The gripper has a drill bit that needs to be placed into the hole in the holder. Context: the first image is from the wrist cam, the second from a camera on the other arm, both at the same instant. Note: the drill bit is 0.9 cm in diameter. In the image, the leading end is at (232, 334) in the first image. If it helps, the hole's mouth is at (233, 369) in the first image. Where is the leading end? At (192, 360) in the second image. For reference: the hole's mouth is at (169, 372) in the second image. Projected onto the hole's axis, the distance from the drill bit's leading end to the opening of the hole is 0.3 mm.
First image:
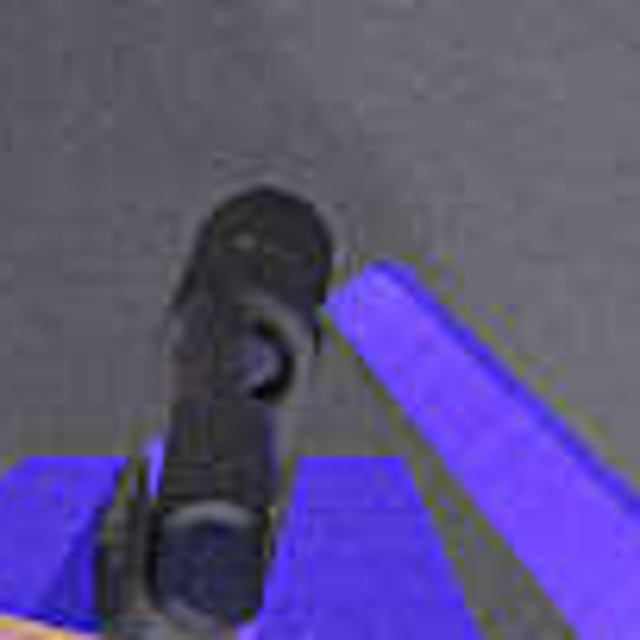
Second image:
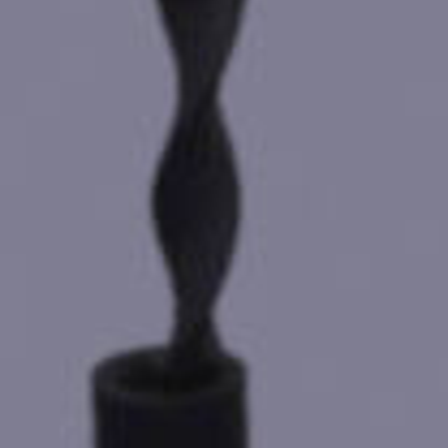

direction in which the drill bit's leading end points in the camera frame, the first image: [-0.05, -0.13, 0.99]
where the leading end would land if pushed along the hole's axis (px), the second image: (192, 363)
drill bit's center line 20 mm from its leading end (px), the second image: (196, 170)
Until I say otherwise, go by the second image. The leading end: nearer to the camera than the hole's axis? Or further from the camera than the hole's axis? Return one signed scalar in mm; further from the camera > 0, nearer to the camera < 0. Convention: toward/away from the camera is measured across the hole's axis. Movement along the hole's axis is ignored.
2.4
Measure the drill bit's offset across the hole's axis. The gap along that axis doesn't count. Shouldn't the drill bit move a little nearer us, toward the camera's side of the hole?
Yes
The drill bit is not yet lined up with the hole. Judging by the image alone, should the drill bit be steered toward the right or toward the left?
Toward the left
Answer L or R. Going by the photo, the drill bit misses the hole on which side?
R
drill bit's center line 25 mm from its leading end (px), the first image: (226, 399)
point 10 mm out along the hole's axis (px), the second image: (165, 278)
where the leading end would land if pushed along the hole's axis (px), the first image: (233, 333)
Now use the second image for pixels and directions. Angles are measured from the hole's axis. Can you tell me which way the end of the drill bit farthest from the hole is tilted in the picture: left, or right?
Right
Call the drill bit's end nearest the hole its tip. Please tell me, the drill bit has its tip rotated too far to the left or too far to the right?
Too far to the left.
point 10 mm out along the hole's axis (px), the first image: (226, 397)
